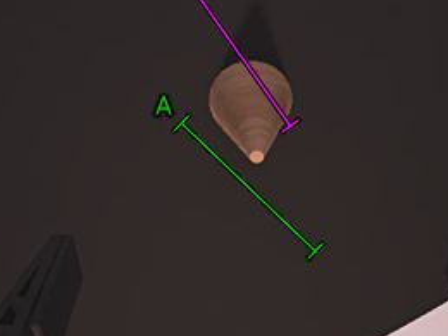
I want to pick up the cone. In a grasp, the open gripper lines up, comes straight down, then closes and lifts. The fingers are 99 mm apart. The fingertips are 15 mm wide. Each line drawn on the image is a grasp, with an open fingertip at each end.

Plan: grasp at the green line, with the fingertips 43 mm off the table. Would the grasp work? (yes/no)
no
